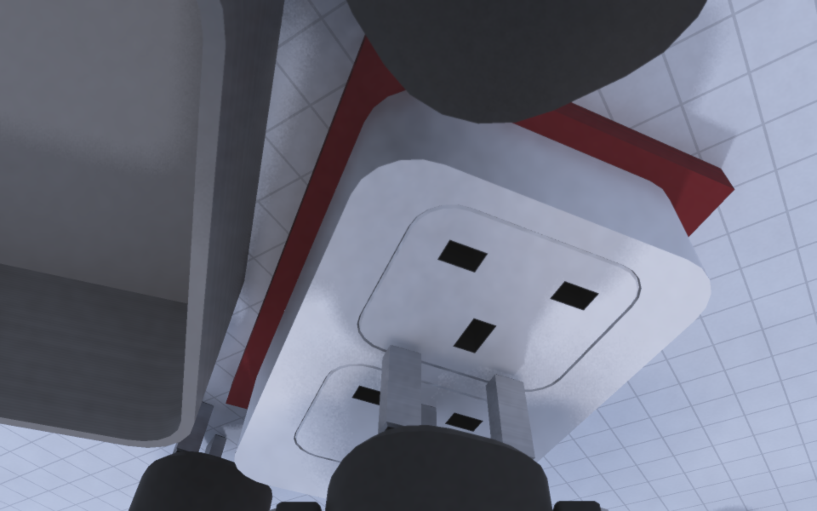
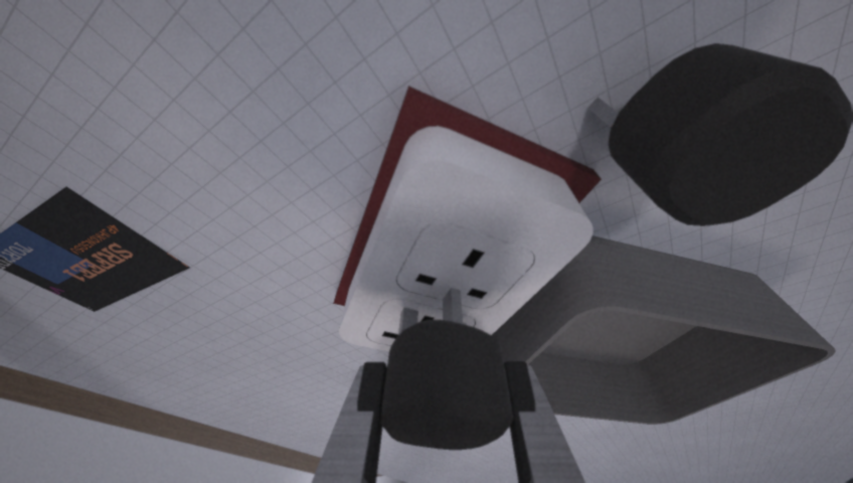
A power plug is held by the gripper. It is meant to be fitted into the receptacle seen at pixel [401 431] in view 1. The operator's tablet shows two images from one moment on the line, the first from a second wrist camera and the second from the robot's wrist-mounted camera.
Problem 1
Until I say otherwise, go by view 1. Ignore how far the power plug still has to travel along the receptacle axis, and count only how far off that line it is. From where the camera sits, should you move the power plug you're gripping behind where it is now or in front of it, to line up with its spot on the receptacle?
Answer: Behind
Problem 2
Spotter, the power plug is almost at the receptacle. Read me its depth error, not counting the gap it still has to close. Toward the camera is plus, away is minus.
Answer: +17.4 mm
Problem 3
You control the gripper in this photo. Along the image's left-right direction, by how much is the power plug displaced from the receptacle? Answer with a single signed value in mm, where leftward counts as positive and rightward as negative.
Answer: -6.8 mm
